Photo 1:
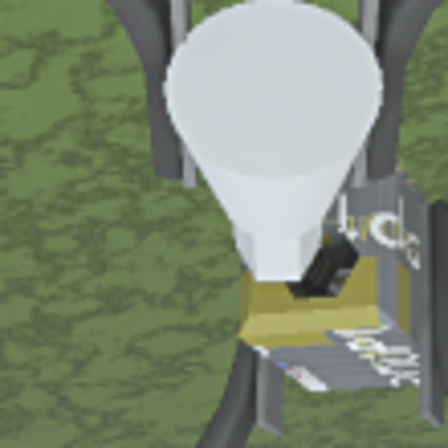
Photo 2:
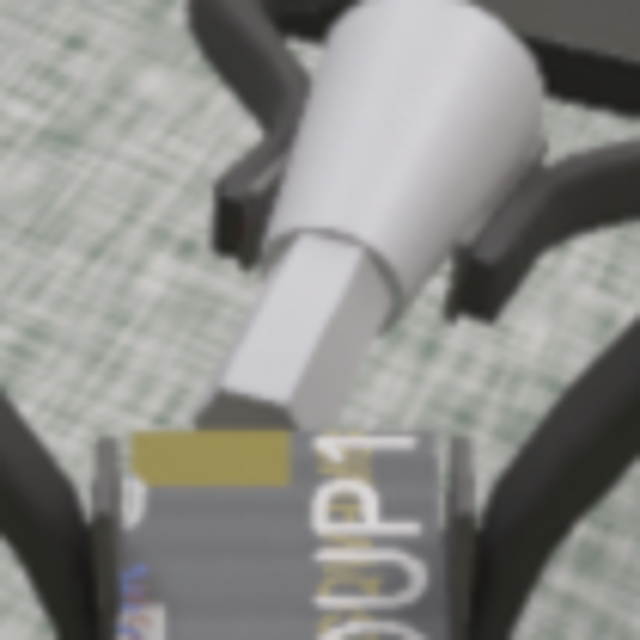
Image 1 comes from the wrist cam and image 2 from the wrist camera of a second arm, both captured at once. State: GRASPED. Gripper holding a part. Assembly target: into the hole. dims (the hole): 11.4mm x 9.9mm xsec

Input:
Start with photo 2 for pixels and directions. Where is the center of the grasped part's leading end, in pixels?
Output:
(252, 439)
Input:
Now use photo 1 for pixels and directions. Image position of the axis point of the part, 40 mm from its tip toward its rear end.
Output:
(274, 114)
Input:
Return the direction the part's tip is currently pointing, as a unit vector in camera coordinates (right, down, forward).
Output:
[0.00, 0.35, 0.94]
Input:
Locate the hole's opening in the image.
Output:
(316, 260)
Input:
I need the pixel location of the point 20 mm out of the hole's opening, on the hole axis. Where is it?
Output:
(261, 205)
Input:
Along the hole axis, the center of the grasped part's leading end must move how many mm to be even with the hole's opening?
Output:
6.4 mm
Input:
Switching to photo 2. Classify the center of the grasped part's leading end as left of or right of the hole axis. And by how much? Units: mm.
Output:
Left, 2.8 mm
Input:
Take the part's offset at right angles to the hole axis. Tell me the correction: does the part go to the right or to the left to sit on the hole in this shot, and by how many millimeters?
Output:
To the right, 2.8 millimeters
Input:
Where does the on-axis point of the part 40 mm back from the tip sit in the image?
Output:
(410, 131)
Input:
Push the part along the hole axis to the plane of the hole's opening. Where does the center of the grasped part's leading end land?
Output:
(251, 499)
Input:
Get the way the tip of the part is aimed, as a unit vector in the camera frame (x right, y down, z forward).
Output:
[-0.32, 0.73, -0.60]
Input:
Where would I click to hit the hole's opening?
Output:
(290, 501)
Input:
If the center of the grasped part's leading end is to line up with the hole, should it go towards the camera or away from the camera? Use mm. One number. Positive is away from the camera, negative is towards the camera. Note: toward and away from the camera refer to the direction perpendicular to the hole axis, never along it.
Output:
0.1
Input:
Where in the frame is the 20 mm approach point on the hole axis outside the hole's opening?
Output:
(289, 321)
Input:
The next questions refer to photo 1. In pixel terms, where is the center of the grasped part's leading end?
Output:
(278, 246)
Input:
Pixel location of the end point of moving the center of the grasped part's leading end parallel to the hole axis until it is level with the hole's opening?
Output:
(295, 262)
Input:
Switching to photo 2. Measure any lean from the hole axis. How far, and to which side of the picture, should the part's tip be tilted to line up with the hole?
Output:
19.2° to the right
